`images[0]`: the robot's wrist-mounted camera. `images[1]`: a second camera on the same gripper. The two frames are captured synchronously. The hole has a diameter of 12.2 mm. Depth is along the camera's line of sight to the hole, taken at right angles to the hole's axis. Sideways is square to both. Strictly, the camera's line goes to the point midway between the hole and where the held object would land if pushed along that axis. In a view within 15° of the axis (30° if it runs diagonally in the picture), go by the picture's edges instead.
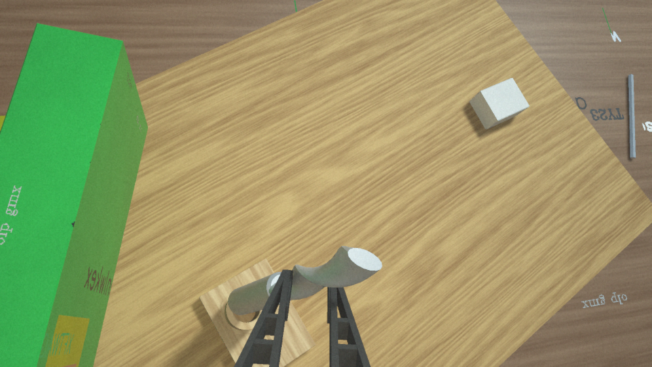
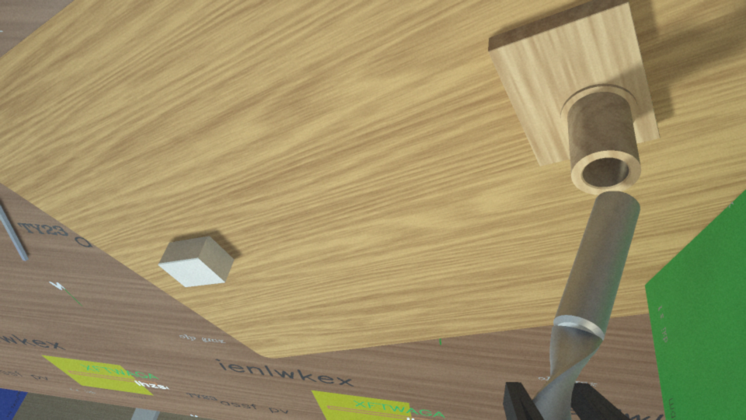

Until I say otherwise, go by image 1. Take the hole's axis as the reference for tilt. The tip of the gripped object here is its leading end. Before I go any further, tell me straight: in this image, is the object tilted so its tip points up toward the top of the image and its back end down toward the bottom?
No
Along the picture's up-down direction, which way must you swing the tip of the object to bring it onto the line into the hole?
Upward
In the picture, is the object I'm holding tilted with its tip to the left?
Yes
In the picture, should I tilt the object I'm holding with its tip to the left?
No
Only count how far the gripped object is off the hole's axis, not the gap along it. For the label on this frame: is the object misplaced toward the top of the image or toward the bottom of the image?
Top
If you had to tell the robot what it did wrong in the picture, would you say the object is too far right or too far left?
I'd say it's too far left.
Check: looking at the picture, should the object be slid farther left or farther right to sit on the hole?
Farther right
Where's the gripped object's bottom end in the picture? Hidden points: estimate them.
[239, 301]
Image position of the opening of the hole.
[246, 308]
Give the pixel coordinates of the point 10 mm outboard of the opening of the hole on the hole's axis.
[248, 307]
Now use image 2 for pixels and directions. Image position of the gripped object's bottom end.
[618, 202]
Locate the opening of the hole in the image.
[605, 173]
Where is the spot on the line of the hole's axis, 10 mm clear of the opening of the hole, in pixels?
[608, 200]
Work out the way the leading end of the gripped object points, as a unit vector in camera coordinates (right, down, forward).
[0.45, -0.73, 0.51]
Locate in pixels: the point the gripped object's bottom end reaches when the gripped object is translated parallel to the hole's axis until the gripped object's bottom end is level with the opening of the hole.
[615, 181]
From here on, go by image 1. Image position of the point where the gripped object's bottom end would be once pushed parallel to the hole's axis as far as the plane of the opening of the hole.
[238, 302]
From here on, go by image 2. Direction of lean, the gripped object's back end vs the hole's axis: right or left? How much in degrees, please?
Left, 17.2°
